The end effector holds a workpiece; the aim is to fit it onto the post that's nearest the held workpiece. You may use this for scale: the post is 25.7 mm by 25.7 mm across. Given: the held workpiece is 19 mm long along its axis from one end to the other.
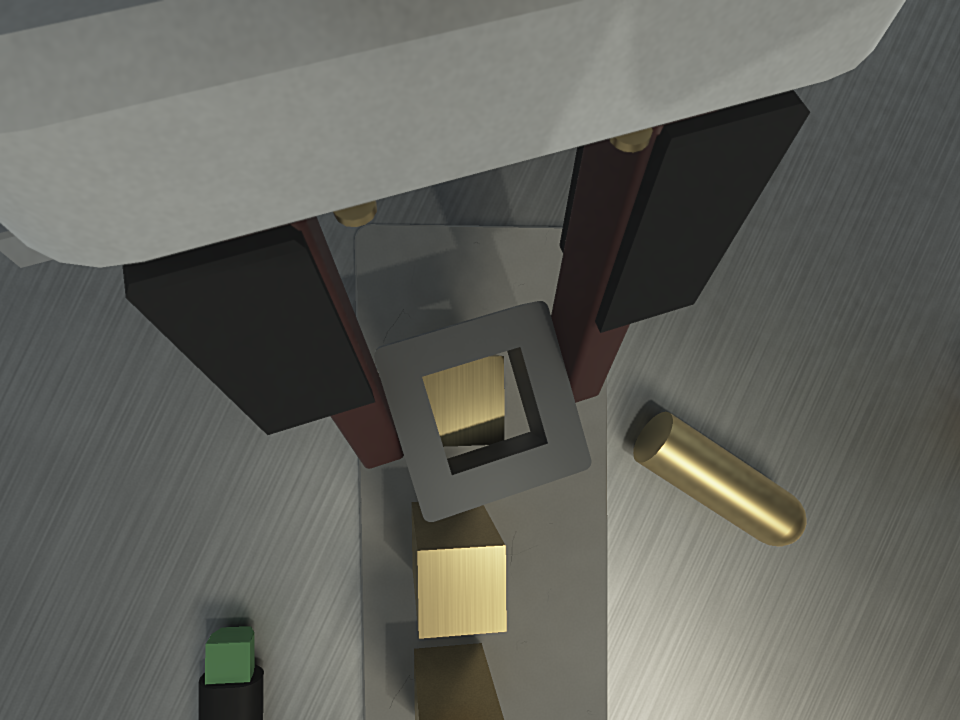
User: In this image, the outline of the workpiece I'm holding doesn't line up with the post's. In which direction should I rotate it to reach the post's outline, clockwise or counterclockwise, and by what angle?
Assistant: Clockwise, 16°.
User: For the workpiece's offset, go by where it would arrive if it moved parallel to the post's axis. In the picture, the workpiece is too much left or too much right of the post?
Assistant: Too much right
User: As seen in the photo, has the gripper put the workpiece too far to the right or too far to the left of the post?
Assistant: It has put it too far to the right.
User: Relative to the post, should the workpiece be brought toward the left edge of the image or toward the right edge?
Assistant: It should be brought toward the left edge.
